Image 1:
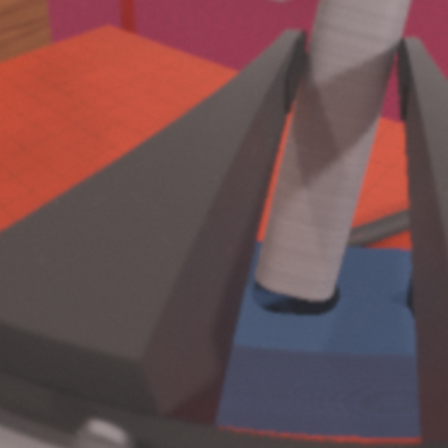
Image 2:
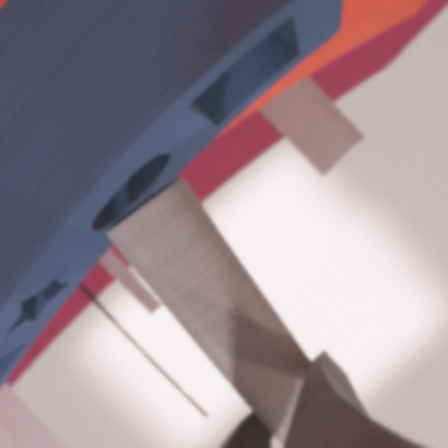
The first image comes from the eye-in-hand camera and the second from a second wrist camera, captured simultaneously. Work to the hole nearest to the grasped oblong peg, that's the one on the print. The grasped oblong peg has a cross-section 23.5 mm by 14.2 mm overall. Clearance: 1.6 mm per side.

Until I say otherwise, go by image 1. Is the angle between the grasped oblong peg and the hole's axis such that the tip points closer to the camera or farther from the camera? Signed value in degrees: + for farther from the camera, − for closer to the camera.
-15
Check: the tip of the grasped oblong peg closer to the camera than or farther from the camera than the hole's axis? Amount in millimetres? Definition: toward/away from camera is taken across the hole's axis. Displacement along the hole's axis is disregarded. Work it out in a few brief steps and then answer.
Image 1: tip at (294, 283), hole at (295, 293)
Image 2: tip at (142, 203), hole at (130, 192)
Let g be the gap along the axis, d the offset away from image 1's camera, and s the offset to the right in image 1
s ≈ -0.4 mm
In image 1 it looks 3.0 mm out along the axis: 0.67 g + 0.74 d = 3.0
In image 2 it looks 4.2 mm out along the axis: 0.96 g + 0.26 d + 0.11 s = 4.2
Solving: g = 4.4 mm, d = 0.1 mm
So: 0.1 mm farther
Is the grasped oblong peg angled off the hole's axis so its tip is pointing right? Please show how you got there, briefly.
Tip at (294, 283)
50 mm back along its center line: (332, 128)
If it were straight, that would be at (291, 144)
The difference has a component of 42.9 px right
At about 3.84 px/mm, that's 42.9 / 3.84 = 11.2 mm
Its rear end leans asin(11.2 / 50) = 13° that way, so its tip points left
So: no
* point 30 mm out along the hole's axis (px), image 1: (293, 219)
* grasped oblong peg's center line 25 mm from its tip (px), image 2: (200, 280)
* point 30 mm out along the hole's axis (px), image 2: (211, 279)
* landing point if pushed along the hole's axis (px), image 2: (131, 191)
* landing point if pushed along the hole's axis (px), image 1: (294, 293)
